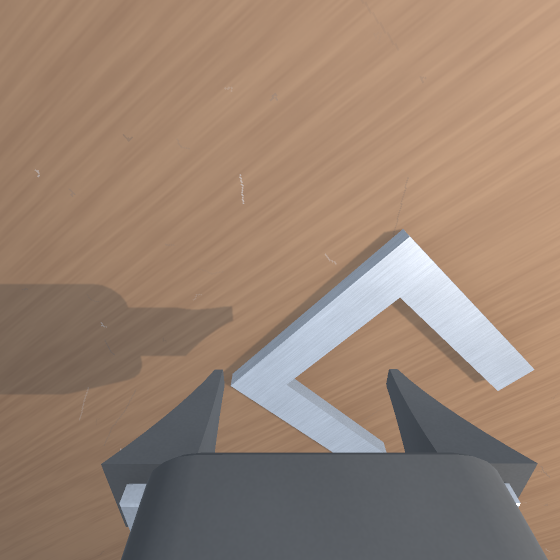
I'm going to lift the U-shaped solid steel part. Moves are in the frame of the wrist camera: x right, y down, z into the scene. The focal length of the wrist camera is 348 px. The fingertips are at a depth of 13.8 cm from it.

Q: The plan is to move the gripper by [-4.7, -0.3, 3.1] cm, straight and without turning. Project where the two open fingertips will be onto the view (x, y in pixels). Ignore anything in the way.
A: [136, 353] and [270, 352]

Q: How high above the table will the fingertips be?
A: 4.2 cm

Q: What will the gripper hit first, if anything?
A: Nothing
